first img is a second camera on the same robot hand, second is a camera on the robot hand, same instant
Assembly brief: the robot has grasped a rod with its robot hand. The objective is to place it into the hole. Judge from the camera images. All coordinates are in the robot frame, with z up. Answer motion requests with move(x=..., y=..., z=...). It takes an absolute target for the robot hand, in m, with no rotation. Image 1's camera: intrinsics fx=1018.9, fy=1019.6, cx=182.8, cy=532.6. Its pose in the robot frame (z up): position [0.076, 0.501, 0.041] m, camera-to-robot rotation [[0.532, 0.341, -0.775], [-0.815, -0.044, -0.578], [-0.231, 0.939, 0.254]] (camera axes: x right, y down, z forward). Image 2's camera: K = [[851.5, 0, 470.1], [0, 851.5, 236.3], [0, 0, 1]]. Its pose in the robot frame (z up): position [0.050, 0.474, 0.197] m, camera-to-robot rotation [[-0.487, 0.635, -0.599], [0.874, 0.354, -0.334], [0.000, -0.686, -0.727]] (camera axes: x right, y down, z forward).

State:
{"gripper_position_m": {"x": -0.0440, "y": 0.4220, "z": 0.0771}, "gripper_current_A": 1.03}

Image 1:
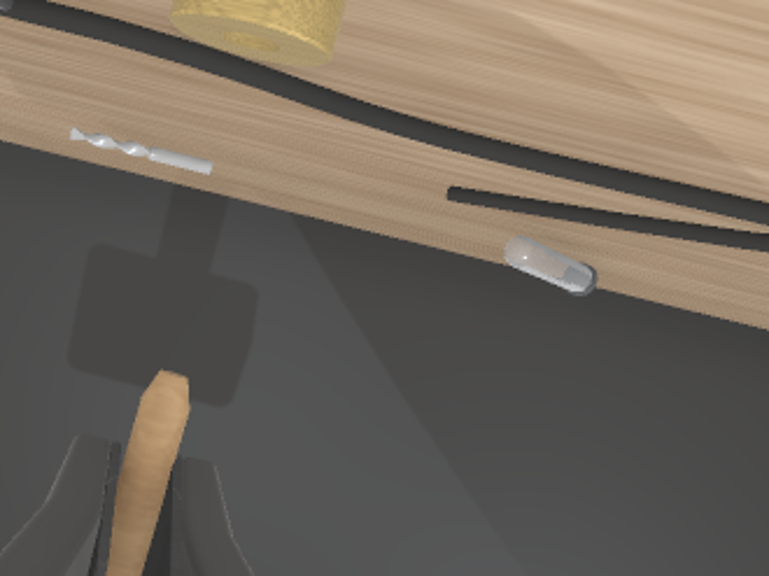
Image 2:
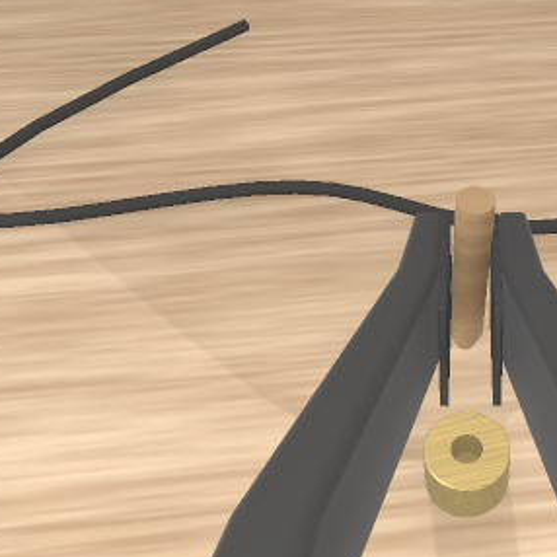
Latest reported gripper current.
1.03 A

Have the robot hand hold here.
move(x=-0.0440, y=0.4220, z=0.0771)
